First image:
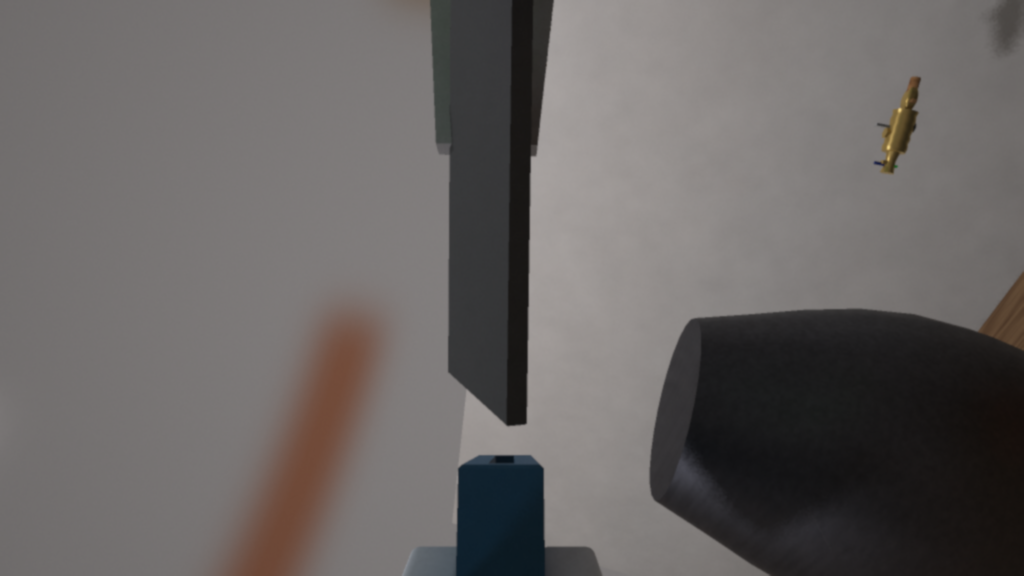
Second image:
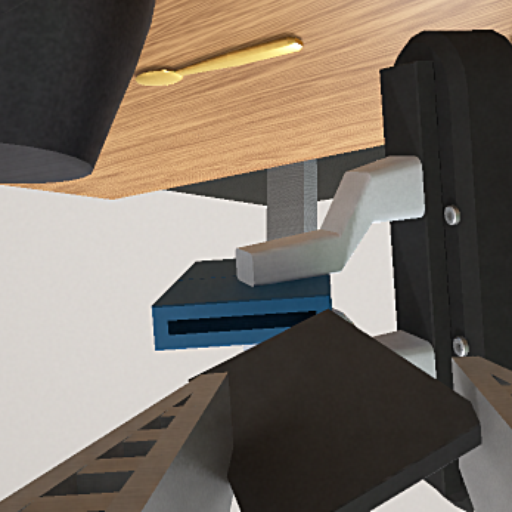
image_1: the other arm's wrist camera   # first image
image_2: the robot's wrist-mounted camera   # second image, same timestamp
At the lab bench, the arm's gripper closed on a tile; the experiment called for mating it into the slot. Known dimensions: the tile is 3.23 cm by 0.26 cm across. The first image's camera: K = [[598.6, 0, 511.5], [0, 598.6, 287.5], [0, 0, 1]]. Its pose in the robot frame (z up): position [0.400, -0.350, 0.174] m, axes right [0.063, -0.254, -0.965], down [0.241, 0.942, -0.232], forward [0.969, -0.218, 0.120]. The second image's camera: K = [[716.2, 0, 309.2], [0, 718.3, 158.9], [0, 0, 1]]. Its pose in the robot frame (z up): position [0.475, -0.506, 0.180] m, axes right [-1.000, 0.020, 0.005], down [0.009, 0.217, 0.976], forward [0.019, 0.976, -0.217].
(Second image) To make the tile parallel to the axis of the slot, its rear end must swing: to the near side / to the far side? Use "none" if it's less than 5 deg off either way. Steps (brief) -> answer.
Tip at [262, 348]
50 mm back along its center line: [339, 439]
If it were straight, that would be at [231, 457]
The difference has a component of 46.6 px to the near side
At about 7.07 px/mm, that's 46.6 / 7.07 = 6.6 mm
Its rear end leans asin(6.6 / 50) = 8° that way, so its tip points to the far side
=> far side
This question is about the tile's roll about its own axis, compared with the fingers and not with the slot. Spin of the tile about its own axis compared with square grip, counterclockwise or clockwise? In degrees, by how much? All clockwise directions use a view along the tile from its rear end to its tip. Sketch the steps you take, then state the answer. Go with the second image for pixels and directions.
Across its tip, its midline runs from [190, 385] to [330, 313]
Square in the fingers, that would run from [184, 360] to [335, 337]
So it's rolled about 19° counterclockwise
=> 19 deg counterclockwise
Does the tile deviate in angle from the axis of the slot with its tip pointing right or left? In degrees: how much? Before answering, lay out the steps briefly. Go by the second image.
Tip at [262, 348]
50 mm back along its center line: [339, 439]
If it were straight, that would be at [231, 457]
The difference has a component of 97.5 px right
At about 7.18 px/mm, that's 97.5 / 7.18 = 13.6 mm
Its rear end leans asin(13.6 / 50) = 16° that way, so its tip points left
=> 16 deg left
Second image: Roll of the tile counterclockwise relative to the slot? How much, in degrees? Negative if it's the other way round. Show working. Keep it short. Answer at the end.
Across its tip, its midline runs from [190, 385] to [330, 313]
Matched to the slot, that would run from [184, 360] to [335, 337]
So it's rolled about 19° counterclockwise
=> 19
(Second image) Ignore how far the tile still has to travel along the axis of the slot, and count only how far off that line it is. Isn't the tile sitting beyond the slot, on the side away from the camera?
Yes
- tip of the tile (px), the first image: [480, 394]
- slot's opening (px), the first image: [503, 458]
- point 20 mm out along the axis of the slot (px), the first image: [503, 326]
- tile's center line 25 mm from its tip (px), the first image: [482, 221]
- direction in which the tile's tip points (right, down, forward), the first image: [-0.01, 1.00, 0.06]
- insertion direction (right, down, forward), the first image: [0.00, 0.97, -0.24]
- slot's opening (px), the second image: [242, 322]
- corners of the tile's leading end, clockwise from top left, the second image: [187, 379], [327, 308], [332, 319], [192, 391]
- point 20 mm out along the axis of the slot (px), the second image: [230, 350]
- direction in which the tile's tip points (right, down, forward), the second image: [-0.28, 0.00, 0.96]
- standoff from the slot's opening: 9.1 mm
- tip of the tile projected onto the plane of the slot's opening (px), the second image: [265, 336]
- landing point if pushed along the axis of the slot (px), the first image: [479, 459]
